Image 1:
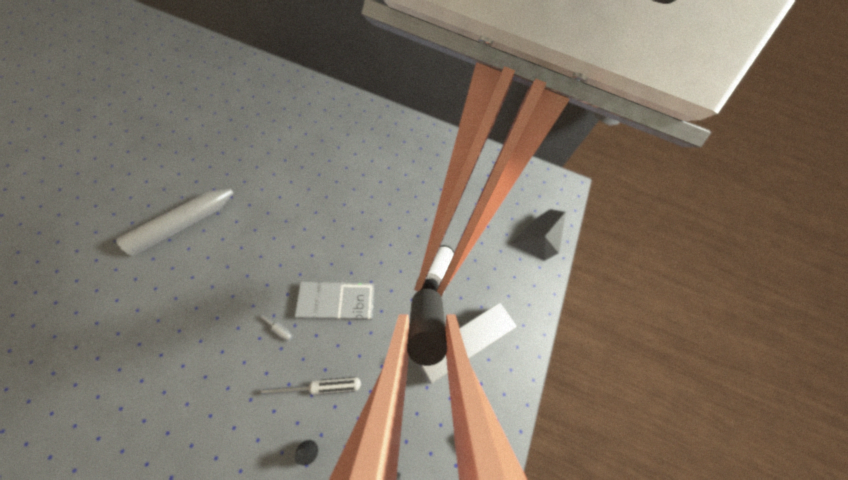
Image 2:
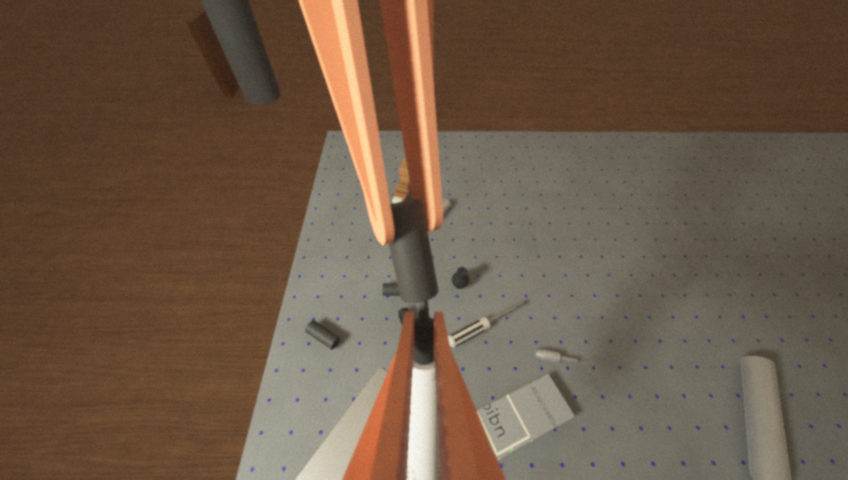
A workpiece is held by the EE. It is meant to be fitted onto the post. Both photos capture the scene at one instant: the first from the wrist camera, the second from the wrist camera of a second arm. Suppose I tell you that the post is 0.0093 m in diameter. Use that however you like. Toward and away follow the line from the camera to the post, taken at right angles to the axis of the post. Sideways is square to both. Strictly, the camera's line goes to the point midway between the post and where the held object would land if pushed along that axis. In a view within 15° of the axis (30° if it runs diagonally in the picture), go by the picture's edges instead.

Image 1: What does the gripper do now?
Tilt the workpiece's back end 11 deg left and 3 deg towards the camera, pivoting on its leading end. Move the workpiece 1.6 mm left and 3.0 mm away from the camera. Then slide it straight on.
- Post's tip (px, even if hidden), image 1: [422, 305]
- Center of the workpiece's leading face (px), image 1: [426, 302]
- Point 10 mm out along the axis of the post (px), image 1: [418, 313]
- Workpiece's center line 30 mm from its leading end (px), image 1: [427, 342]
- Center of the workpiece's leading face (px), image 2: [419, 294]
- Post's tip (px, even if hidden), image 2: [424, 296]
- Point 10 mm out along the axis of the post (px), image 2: [424, 272]
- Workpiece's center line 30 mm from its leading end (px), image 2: [403, 214]
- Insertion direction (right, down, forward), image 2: [0.00, 0.96, 0.30]
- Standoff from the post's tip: 2.5 mm
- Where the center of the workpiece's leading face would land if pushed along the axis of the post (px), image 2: [419, 300]
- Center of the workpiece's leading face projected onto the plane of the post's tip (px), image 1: [427, 300]
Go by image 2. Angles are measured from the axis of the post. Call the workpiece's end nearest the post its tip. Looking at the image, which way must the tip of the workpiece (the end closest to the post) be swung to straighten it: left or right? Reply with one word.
left
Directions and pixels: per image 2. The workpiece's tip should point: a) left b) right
a
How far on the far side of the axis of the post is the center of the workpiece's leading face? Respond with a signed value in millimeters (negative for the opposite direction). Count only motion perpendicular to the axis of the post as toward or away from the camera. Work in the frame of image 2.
-3.0
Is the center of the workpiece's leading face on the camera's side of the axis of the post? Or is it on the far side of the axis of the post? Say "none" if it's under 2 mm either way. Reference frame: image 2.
Camera's side
